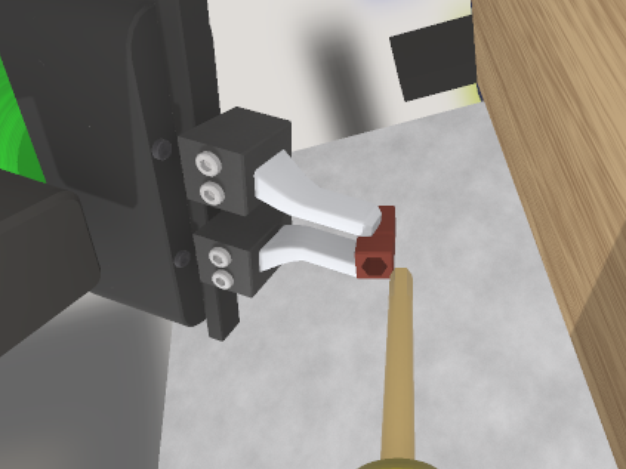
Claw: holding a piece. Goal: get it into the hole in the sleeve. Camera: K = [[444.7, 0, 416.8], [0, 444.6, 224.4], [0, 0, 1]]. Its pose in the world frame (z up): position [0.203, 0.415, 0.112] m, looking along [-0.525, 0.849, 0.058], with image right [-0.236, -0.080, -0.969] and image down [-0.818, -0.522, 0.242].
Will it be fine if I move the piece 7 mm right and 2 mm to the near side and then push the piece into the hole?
No. That move goes the wrong way. Move the piece 7 mm left and 2 mm to the near side. Then guide it straight in.
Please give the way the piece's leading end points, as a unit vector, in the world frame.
[0.01, 1.00, -0.07]
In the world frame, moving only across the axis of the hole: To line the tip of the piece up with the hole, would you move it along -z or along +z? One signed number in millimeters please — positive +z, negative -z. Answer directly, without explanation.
6
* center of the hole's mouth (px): x=374, y=266
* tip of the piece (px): x=401, y=274
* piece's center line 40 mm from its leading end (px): x=398, y=423
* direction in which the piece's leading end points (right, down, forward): [-0.02, -0.54, 0.84]
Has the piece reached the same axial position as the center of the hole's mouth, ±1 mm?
yes
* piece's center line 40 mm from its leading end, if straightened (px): x=398, y=422
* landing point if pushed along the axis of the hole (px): x=401, y=274
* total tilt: 0.5 deg
